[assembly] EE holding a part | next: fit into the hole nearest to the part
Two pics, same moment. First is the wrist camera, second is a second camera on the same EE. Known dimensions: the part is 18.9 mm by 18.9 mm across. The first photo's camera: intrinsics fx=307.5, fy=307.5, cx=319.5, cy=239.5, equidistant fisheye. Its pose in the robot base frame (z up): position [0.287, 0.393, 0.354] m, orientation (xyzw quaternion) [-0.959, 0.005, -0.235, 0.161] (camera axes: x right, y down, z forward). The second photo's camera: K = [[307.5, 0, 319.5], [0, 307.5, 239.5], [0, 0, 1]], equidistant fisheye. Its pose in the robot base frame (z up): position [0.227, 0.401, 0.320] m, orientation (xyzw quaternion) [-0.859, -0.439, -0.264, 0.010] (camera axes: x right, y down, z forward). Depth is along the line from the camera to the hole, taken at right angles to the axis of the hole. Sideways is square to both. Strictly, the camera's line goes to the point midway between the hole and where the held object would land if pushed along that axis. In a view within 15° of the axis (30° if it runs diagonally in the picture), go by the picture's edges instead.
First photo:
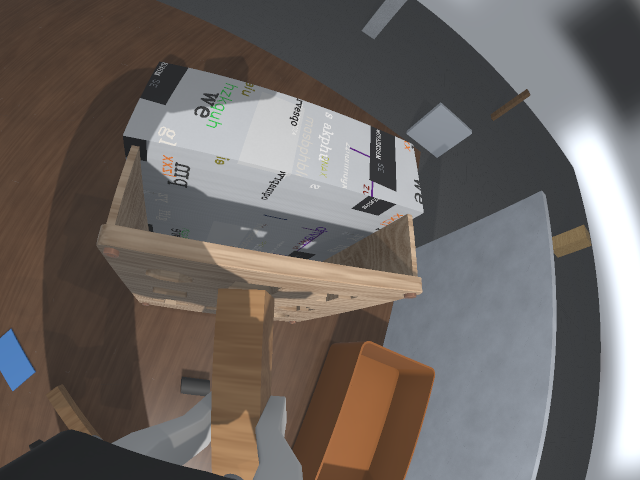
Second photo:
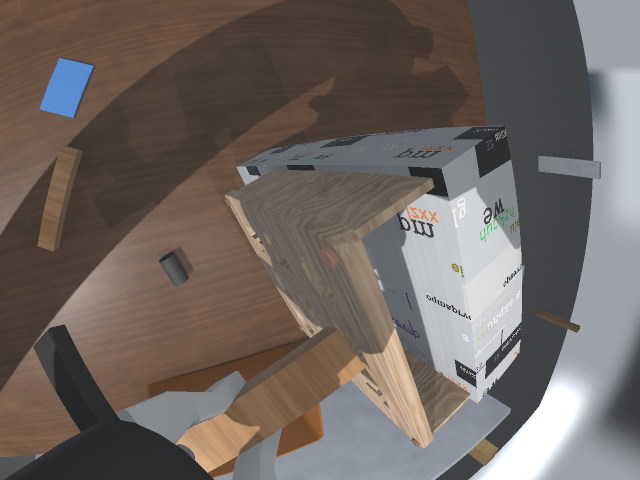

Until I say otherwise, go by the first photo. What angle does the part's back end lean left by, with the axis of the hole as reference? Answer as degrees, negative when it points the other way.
0
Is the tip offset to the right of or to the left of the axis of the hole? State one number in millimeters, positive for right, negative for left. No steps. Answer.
-2
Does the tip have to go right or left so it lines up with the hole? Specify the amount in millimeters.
Right, 2 mm
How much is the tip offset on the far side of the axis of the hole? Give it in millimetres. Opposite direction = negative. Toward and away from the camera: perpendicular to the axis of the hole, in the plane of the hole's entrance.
-1
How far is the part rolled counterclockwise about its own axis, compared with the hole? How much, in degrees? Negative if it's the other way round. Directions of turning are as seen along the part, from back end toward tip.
+29
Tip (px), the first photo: (247, 294)
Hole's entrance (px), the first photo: (254, 289)
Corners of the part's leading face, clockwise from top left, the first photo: (218, 288), (265, 289), (274, 298), (233, 297)
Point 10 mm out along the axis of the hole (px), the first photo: (252, 313)
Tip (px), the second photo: (344, 346)
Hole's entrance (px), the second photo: (351, 346)
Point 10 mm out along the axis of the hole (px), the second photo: (332, 361)
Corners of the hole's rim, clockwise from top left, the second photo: (331, 321), (356, 342), (371, 371), (346, 349)
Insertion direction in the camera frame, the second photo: [0.80, -0.52, 0.30]
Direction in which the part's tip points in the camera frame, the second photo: [0.80, -0.52, 0.30]
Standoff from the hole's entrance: 2 mm
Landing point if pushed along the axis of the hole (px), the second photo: (349, 342)
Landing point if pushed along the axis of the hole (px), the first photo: (248, 288)
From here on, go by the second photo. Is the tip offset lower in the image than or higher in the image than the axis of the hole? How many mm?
Higher, 2 mm
